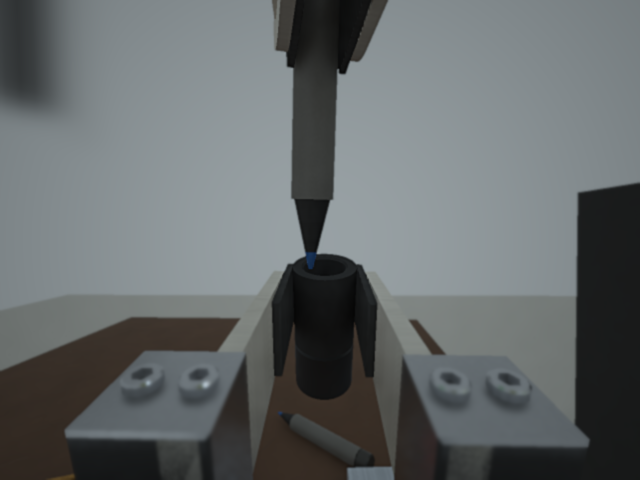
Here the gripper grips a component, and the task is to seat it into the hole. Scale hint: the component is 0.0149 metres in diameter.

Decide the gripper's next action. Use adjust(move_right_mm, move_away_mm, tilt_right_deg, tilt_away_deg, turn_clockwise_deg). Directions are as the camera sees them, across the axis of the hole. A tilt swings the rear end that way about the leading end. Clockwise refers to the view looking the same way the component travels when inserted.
adjust(5.2, 3.2, -2, -13, 0)
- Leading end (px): [310, 268]
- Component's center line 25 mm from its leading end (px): [312, 198]
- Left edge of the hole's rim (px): [303, 265]
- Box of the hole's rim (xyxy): [303, 257, 345, 274]
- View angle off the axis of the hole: 66°
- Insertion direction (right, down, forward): [0.00, 0.94, 0.33]
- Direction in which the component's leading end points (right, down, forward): [-0.03, 0.99, 0.12]
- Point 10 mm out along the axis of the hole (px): [324, 240]
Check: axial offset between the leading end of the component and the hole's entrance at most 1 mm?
Yes
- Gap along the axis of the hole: 0.3 mm
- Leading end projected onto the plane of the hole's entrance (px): [310, 269]
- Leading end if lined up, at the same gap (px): [324, 264]
